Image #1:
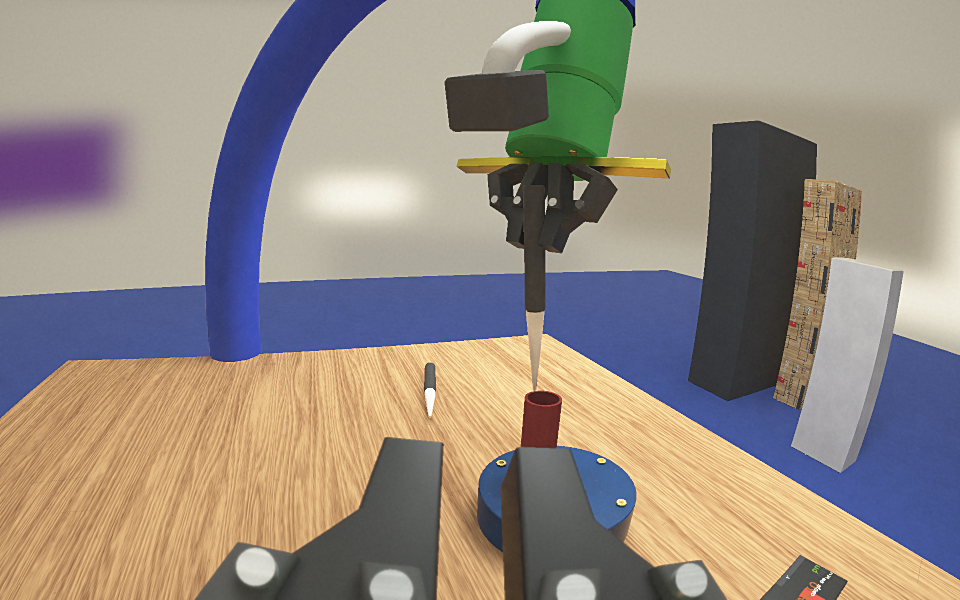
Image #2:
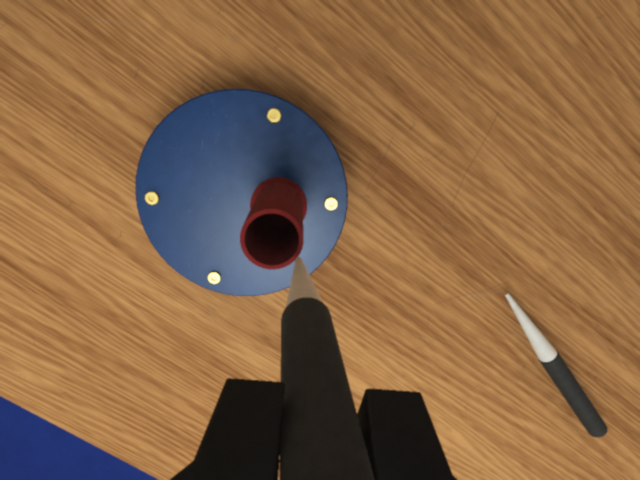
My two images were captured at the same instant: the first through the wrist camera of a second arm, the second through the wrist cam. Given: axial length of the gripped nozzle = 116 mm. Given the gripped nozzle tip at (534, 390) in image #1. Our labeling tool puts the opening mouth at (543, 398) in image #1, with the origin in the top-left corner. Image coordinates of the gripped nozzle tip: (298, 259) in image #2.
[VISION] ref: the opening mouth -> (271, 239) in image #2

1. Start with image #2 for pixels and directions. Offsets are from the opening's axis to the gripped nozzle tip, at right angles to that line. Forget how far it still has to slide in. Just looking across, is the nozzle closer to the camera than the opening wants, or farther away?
farther away
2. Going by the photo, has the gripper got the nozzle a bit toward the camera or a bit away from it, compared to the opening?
A bit away from the camera, 6.1 mm.
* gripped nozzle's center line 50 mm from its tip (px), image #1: (535, 307)
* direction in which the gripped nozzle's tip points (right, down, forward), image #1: [0.04, 0.97, 0.25]
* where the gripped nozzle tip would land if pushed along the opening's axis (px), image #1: (534, 390)
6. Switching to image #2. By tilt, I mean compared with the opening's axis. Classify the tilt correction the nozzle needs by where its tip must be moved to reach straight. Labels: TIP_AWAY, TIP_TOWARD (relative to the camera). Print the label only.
TIP_TOWARD
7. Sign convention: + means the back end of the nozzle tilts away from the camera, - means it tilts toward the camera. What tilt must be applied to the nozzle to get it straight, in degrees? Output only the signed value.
+4
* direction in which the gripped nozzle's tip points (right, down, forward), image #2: [-0.08, -0.24, 0.97]
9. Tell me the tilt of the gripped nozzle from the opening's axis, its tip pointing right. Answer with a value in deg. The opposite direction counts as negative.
-2
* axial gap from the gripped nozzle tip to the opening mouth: 0.0002 m
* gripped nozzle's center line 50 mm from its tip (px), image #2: (306, 322)
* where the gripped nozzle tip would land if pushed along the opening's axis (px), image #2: (298, 259)
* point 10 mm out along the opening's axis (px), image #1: (544, 381)
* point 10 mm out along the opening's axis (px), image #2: (269, 249)
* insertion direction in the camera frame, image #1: [-0.03, 0.98, 0.21]
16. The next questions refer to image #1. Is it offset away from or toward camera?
Away
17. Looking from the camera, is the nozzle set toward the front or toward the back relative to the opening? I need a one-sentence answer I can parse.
It is set toward the back.
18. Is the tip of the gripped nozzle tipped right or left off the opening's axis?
right
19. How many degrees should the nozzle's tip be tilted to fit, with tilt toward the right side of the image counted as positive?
-3°
